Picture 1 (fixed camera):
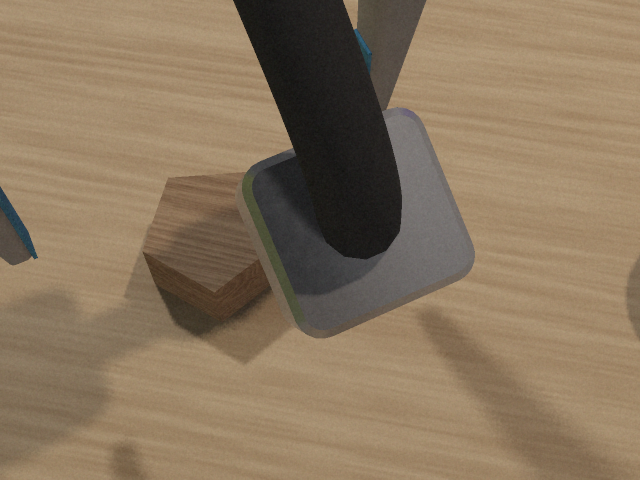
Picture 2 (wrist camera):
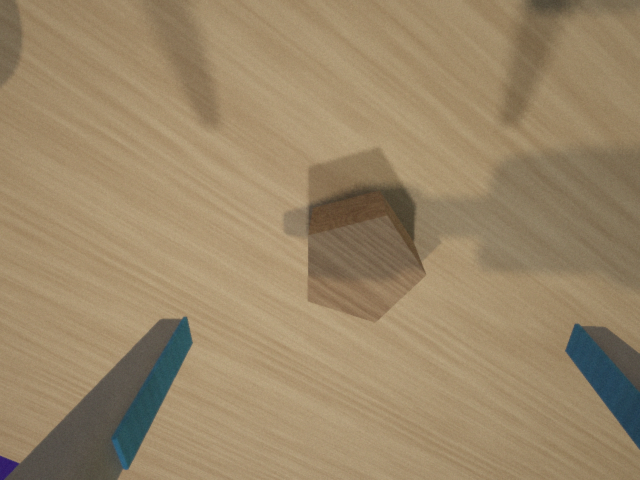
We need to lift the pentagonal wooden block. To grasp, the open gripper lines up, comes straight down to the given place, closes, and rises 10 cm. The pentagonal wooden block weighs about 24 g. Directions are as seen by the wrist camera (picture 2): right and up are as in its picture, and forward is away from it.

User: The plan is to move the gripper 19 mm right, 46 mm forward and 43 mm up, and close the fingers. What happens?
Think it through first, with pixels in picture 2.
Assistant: Open fingertips: [277, 195] and [540, 196]
Their height above the table: 9 mm
Way in: clear.
The fingers overlap it by 18 mm from their tips.
They only catch its edge, so the first finger pushes it aside.
Answer: A finger catches its edge, and pushes it aside.
